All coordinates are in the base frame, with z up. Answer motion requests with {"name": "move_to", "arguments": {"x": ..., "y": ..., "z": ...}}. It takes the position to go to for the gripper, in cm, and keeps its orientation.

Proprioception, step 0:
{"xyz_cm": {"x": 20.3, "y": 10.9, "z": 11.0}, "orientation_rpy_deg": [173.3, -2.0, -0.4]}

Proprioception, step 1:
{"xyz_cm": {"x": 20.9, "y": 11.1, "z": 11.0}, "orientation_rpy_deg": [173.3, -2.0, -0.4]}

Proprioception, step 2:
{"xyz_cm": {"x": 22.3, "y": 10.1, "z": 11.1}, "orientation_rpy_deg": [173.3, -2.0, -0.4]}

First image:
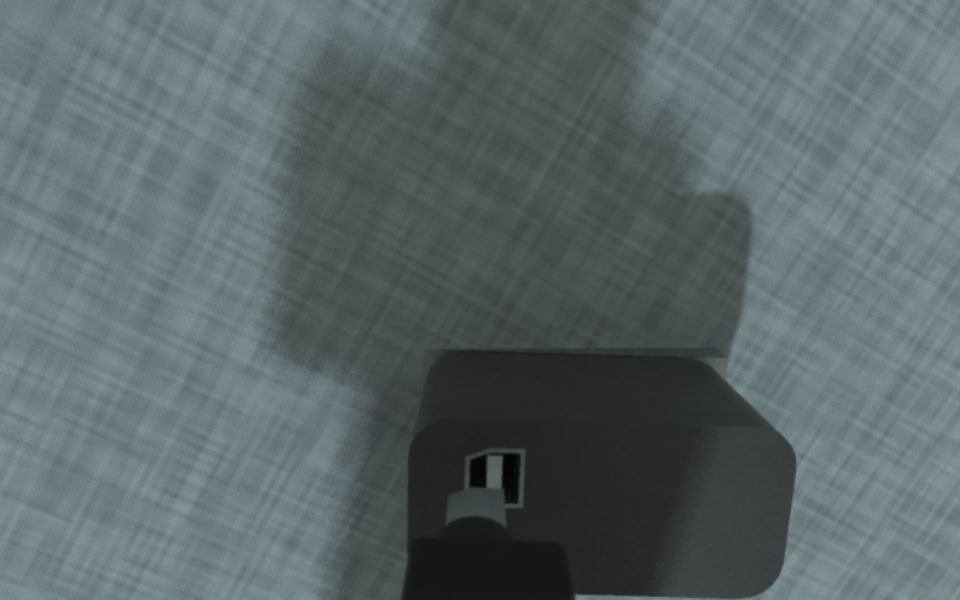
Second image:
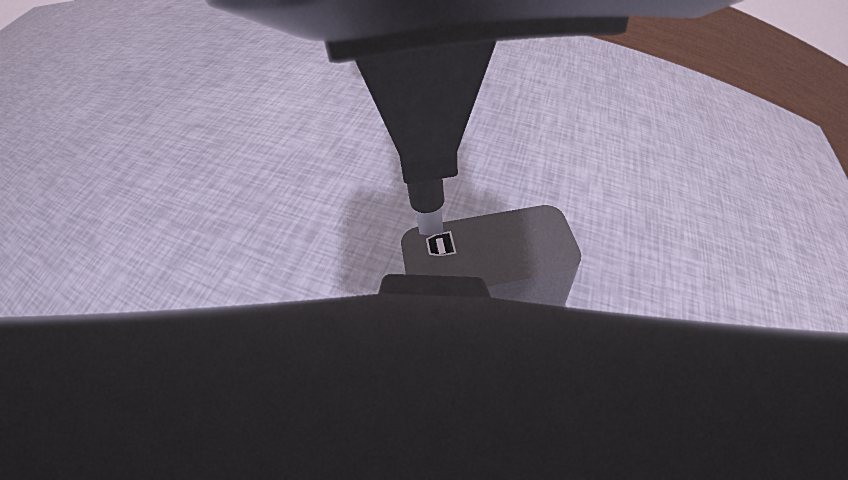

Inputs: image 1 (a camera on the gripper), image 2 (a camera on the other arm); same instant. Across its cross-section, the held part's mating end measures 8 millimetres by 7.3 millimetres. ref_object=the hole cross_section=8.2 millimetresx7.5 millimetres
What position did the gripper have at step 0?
{"x": 20.3, "y": 10.9, "z": 11.0}
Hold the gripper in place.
{"name": "move_to", "arguments": {"x": 22.3, "y": 10.1, "z": 11.1}}
